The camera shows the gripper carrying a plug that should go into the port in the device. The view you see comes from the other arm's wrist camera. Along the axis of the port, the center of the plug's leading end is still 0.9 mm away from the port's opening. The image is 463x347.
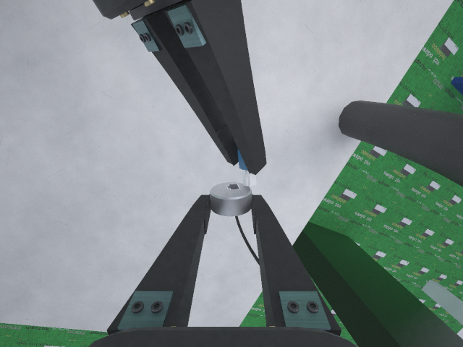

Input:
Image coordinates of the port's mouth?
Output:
[234, 186]
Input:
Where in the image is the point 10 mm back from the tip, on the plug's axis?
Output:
[248, 173]
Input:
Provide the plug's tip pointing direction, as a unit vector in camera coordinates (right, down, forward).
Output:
[0.10, 0.97, 0.24]
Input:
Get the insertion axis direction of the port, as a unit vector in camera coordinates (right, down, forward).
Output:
[0.01, 0.94, 0.33]
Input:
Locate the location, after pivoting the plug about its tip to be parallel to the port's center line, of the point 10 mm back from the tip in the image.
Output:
[249, 174]
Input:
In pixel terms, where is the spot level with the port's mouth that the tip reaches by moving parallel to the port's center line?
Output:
[249, 185]
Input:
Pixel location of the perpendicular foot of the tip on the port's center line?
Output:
[234, 185]
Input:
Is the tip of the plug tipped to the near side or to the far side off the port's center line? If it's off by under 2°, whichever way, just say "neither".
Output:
near side
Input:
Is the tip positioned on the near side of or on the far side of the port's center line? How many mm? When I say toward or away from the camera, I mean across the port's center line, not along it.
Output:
Unclear from this view: somewhere between 6.0 mm to the near side and 5.0 mm to the far side. A closer look or another angle would help.
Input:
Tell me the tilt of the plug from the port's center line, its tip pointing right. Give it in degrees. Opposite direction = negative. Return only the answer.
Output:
5
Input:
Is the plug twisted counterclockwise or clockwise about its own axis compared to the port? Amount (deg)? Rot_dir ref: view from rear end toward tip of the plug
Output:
Hard to tell from this view: probably between 3° clockwise and 34° counterclockwise. A closer look or another angle would help.
